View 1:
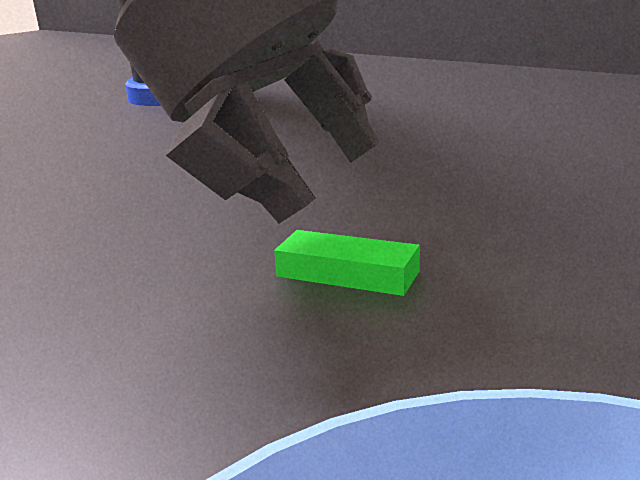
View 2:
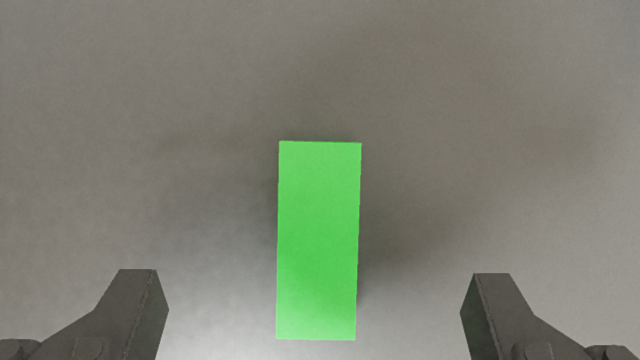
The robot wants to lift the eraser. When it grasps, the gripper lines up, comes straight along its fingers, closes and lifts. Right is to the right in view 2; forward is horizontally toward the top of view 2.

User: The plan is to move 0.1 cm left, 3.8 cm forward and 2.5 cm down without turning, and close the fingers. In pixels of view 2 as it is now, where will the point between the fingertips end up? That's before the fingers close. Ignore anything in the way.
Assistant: (312, 126)

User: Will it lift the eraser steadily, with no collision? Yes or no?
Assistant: No

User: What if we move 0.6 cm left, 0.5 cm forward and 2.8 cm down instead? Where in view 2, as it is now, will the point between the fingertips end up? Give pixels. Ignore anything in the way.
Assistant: (294, 244)

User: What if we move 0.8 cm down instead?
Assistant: (315, 281)

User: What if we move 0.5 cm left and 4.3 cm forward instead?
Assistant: (290, 101)
